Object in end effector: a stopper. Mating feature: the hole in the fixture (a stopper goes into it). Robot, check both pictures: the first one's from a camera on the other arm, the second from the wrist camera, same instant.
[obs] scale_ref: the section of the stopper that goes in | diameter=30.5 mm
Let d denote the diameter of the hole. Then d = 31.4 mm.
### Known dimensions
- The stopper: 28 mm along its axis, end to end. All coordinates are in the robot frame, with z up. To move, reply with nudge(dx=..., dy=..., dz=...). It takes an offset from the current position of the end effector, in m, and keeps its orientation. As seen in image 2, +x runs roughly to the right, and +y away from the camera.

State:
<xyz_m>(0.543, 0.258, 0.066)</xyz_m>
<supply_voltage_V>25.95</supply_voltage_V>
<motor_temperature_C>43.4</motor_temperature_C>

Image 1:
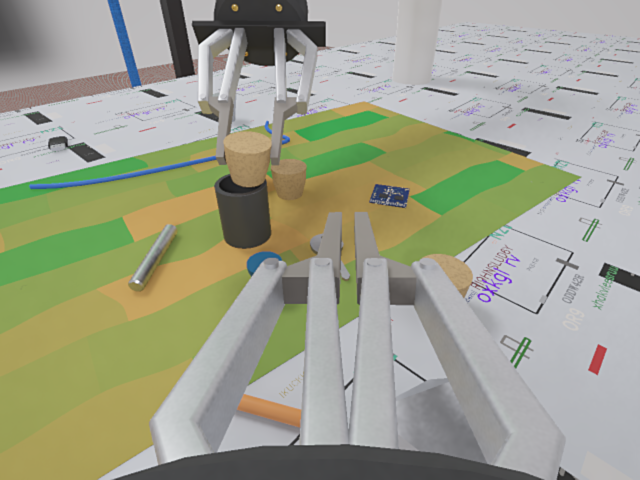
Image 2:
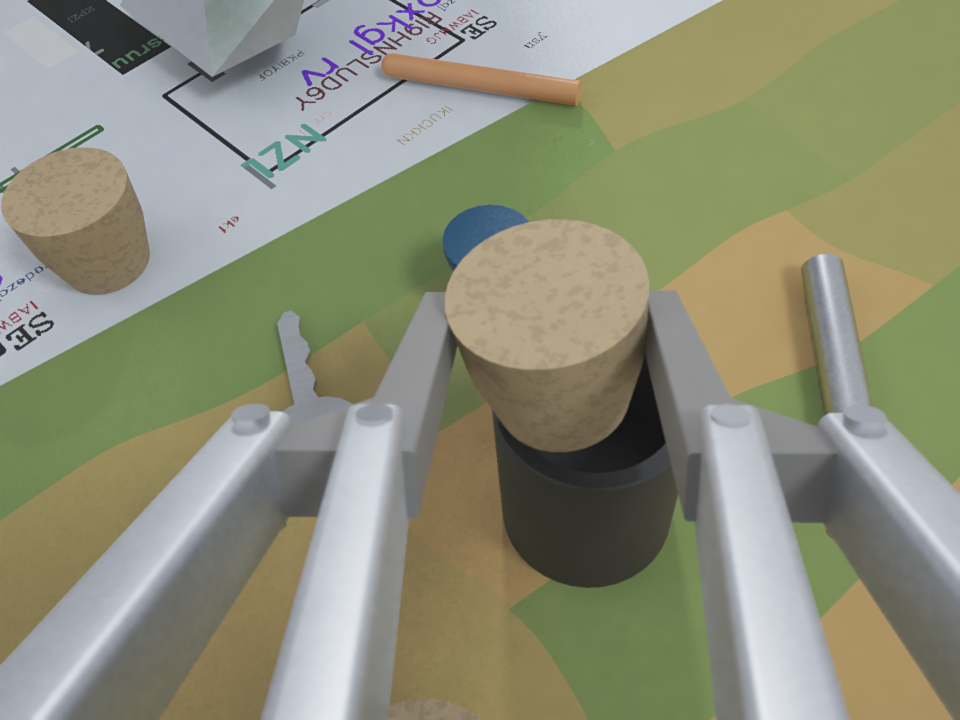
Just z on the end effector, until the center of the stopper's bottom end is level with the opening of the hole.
nudge(dx=0.000, dy=0.000, dz=-0.003)
